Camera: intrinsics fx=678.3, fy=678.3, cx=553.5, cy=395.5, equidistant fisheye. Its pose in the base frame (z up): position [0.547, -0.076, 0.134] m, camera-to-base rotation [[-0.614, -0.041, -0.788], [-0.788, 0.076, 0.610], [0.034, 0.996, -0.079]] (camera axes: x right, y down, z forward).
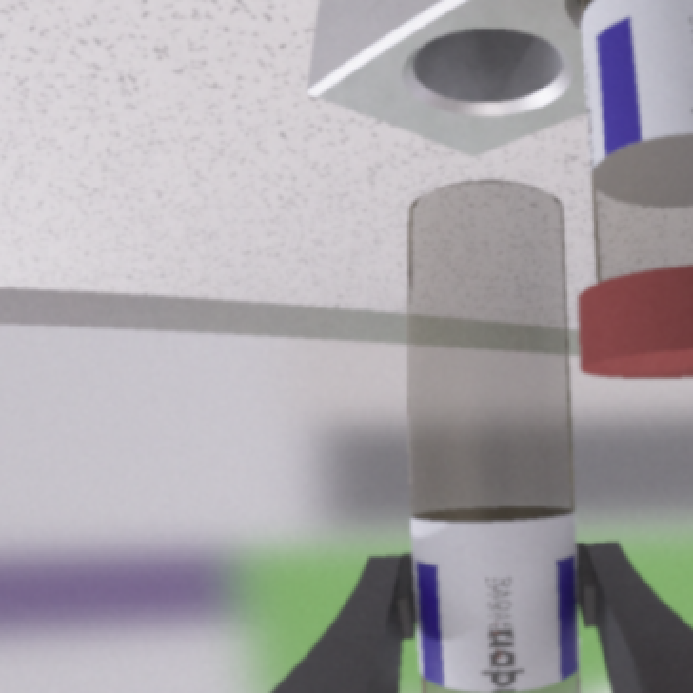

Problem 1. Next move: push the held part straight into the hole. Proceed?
Yes. It's lined up and straight, so push it straight in.

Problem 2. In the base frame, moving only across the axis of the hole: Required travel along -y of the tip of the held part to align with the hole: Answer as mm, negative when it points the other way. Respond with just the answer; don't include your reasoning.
0

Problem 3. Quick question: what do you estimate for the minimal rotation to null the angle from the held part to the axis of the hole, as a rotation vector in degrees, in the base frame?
[0, 0, 0]

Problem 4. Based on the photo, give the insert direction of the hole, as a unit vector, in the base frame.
[0.00, 0.00, -1.00]

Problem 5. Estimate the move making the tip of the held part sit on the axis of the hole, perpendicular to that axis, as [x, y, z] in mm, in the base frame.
[-0.3, -0.2, 0.0]
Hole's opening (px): (487, 76)
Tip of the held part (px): (485, 206)
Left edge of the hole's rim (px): (412, 78)
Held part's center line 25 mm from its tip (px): (488, 344)
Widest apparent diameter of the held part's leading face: 139 px
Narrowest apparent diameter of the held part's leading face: 49 px
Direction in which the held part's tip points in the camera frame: [-0.03, -1.00, 0.08]
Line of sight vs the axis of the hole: 58°
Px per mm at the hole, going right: 5.2
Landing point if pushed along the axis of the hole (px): (485, 76)
